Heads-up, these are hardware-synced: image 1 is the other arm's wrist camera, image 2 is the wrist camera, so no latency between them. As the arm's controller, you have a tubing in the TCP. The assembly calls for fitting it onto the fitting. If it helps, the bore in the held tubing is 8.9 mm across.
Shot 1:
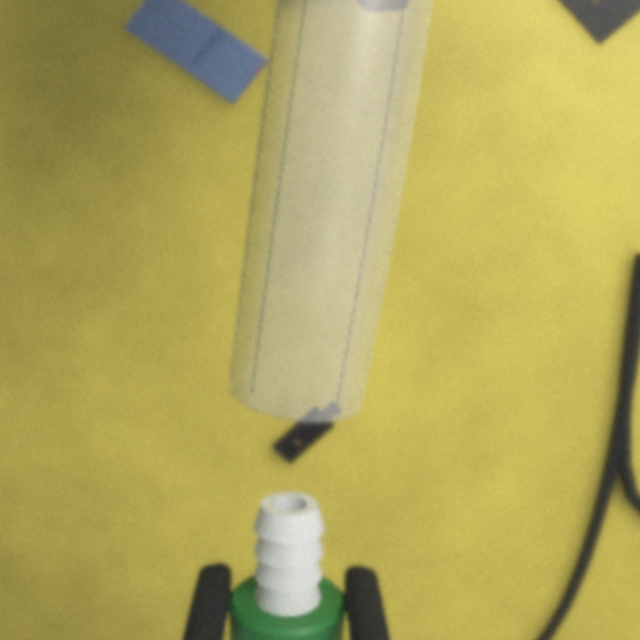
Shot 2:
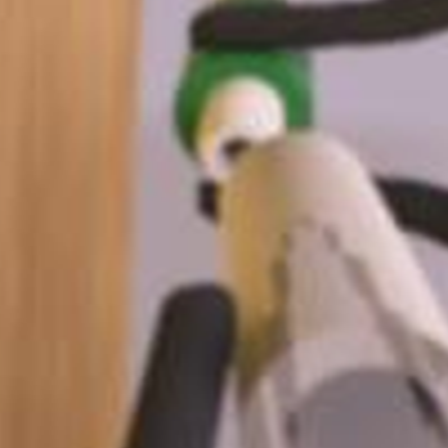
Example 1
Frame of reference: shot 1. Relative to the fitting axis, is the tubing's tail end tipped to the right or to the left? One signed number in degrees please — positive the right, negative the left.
7

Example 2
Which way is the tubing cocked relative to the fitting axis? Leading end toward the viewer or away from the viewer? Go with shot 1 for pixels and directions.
away

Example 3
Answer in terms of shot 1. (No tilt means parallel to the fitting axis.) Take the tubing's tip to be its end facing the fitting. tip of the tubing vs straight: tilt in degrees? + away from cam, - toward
+4°

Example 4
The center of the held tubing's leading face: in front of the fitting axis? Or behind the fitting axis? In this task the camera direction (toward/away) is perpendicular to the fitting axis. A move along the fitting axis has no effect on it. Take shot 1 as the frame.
in front

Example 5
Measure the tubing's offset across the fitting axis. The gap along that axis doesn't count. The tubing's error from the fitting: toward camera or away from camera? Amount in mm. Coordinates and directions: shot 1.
Toward camera, 5.7 mm.

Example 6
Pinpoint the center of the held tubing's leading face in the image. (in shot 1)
(294, 396)

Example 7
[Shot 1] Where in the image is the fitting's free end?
(289, 503)

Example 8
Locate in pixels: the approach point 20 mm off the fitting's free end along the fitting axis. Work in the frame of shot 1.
(291, 335)

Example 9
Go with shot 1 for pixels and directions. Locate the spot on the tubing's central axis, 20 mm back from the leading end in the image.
(324, 199)

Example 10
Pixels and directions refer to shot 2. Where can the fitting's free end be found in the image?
(238, 157)

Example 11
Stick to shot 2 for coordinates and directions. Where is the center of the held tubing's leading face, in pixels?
(295, 206)

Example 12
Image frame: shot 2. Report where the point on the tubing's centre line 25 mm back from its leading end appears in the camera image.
(319, 286)

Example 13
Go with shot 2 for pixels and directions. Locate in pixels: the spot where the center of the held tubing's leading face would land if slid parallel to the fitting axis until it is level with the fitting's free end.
(296, 151)

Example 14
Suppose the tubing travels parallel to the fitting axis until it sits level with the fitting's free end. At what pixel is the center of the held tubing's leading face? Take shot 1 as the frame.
(292, 526)

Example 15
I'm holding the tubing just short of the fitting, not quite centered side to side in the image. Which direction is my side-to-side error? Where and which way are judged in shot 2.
Rightward.

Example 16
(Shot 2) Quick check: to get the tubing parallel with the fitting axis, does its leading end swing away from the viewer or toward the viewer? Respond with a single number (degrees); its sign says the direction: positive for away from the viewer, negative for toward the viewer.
-8

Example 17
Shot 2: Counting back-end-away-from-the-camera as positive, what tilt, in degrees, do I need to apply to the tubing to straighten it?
8 degrees
